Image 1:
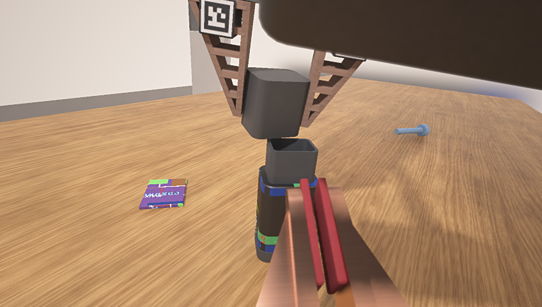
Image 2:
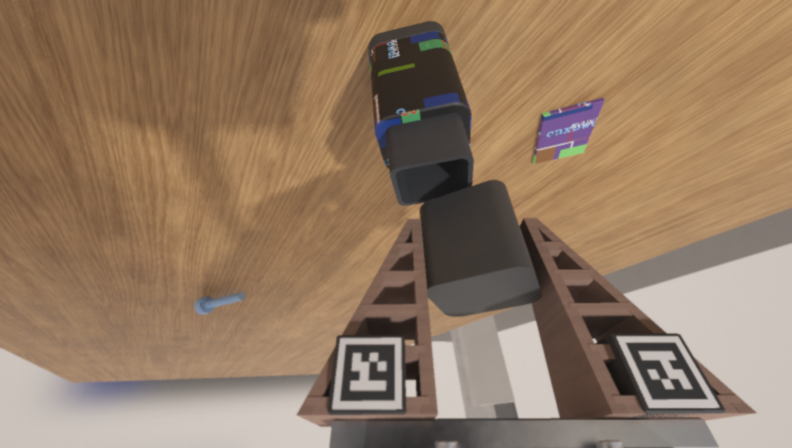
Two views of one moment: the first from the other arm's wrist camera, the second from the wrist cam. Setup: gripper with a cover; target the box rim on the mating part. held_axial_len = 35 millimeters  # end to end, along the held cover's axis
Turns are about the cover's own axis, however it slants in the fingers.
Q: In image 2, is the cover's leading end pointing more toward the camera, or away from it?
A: Away
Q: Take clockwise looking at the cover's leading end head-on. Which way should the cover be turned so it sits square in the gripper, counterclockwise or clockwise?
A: Counterclockwise
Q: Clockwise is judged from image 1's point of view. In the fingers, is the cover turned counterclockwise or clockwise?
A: Counterclockwise
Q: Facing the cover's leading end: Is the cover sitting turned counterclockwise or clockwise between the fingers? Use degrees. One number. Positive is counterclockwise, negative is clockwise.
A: -27
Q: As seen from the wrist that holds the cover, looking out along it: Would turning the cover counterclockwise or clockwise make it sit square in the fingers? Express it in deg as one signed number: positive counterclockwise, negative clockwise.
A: -27
